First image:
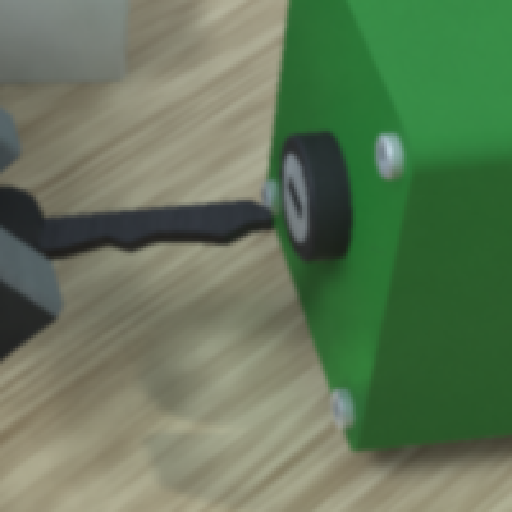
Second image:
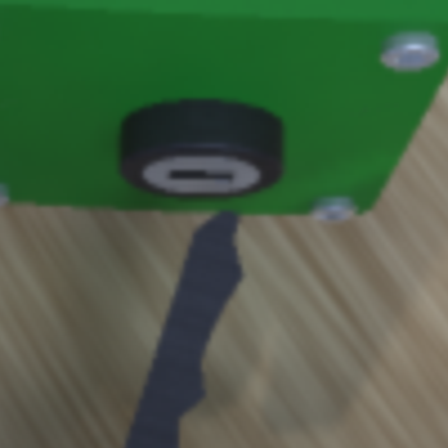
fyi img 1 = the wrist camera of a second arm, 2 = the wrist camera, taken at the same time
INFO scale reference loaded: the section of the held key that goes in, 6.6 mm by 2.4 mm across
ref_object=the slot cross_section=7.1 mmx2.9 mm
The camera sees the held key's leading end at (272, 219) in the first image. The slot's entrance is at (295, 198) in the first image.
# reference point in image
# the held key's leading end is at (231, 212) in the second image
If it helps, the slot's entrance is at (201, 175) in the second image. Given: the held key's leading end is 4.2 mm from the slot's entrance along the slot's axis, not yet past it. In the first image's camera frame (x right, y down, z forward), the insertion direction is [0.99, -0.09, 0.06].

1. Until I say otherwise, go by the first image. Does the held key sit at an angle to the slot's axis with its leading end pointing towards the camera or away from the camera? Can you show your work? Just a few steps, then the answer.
If it were straight, the held key would be seen about 77° from end-on
It's seen about 97° from end-on
Its back end leans 97 - 77 = 20° away from the camera, so its leading end points towards the camera
=> towards

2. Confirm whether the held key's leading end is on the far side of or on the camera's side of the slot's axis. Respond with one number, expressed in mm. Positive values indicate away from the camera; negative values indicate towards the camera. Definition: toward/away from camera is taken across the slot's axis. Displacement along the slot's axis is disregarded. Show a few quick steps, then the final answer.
The first image: leading end at (272, 219), slot at (295, 198)
The second image: leading end at (231, 212), slot at (201, 175)
Let g be the gap along the axis, d the offset away from the first image's camera, and s the offset downward in the first image
s ≈ 2.7 mm
In the first image it looks 3.5 mm out along the axis: 0.97 g + 0.24 d = 3.5
In the second image it looks 3.4 mm across the axis (right is positive): -0.74 d + 0.67 s = 3.4
Solving: g = 4.1 mm, d = -2.1 mm
=> -2.1

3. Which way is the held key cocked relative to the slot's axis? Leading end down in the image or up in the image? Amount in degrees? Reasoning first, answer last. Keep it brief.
Leading end at (272, 219)
30 mm back along its center line: (65, 237)
If it were straight, that would be at (60, 240)
The difference has a component of 2.7 px up in the image
At about 7.05 px/mm, that's 2.7 / 7.05 = 0.4 mm
Its back end leans asin(0.4 / 30) = 1° that way, so its leading end points down in the image
=> down, 1°

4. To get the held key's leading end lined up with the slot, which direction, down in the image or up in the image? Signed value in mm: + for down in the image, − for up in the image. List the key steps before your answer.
Leading end at (272, 219), slot at (295, 198)
Gap along the axis ≈ 4.2 mm
Pushed straight in, it lands at (301, 216)
Its miss has a component of 19.2 px down in the image
Scale that way ≈ 7.11 px/mm
Offset = 19.2 / 7.11 = 2.7 mm
=> -2.7

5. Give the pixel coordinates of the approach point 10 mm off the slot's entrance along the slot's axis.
(226, 205)

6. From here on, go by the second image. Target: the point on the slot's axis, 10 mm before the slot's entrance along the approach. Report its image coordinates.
(199, 260)

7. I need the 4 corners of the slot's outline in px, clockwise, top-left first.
(169, 169), (235, 171), (232, 180), (167, 178)

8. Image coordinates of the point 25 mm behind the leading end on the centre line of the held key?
(162, 427)

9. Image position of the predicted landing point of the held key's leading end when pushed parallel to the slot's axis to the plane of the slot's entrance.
(232, 177)

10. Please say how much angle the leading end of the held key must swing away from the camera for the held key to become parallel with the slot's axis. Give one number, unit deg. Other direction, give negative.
13

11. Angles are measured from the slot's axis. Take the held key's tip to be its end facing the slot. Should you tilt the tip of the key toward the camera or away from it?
away
